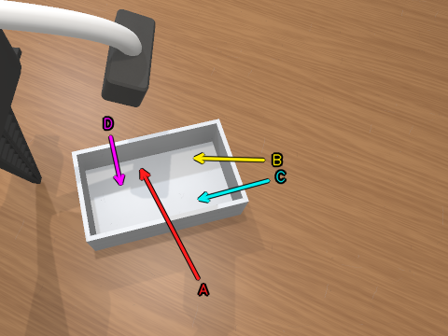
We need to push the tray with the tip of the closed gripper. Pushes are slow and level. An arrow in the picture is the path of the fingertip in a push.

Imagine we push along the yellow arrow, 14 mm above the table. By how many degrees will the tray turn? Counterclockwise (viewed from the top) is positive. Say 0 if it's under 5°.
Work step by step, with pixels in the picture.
The push goes from (263, 160) to (195, 158).
In the picture, it goes mostly left.
The center of mass is at (158, 186).
The push's line passes above the center of mass.
Pushing left, above the center of mass, turns it counterclockwise.
Answer: 9
